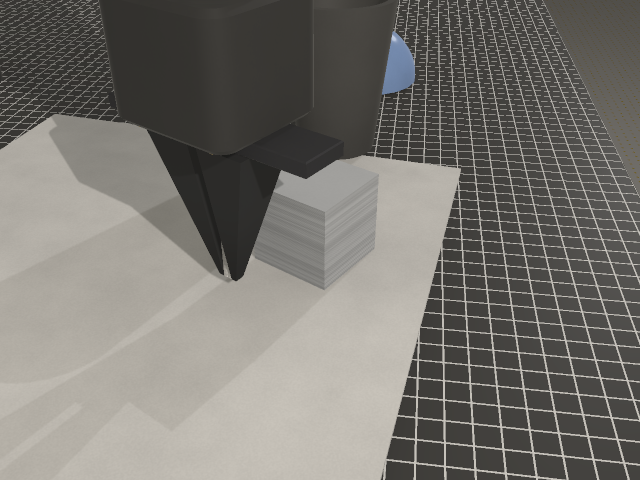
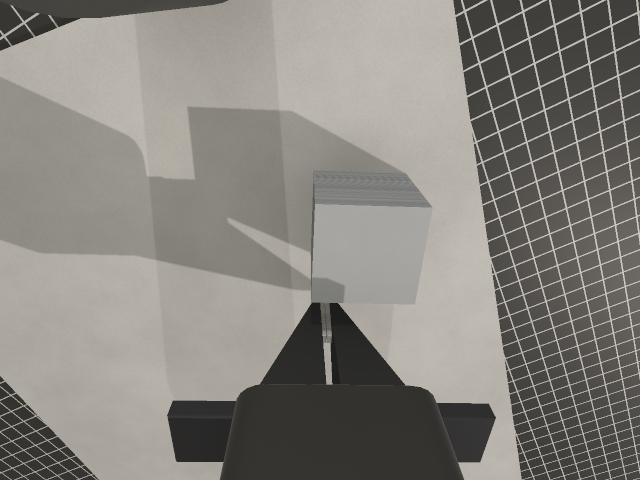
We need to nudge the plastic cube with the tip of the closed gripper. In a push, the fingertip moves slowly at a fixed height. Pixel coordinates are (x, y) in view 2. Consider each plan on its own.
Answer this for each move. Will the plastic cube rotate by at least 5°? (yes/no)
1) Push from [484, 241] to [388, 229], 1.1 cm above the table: no
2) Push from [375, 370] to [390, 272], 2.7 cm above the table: yes
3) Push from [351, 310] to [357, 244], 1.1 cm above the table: no
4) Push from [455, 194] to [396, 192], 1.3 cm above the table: yes
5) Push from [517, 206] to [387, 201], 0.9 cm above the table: yes
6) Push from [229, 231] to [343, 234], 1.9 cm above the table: no
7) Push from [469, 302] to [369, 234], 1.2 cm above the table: yes
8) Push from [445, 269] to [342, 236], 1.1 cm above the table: yes
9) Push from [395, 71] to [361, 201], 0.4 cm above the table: no
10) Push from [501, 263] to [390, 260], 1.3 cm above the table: yes
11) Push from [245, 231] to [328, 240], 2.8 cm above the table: no
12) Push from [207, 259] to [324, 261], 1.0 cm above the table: yes
